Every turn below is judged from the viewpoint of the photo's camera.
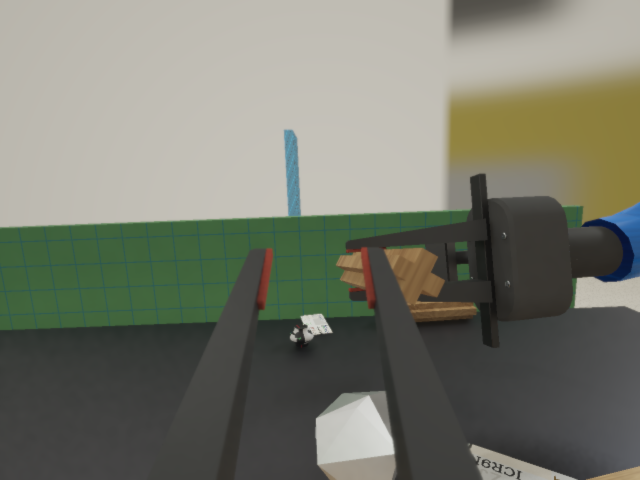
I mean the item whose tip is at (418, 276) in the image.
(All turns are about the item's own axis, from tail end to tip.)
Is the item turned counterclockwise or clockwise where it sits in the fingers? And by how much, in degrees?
32° clockwise
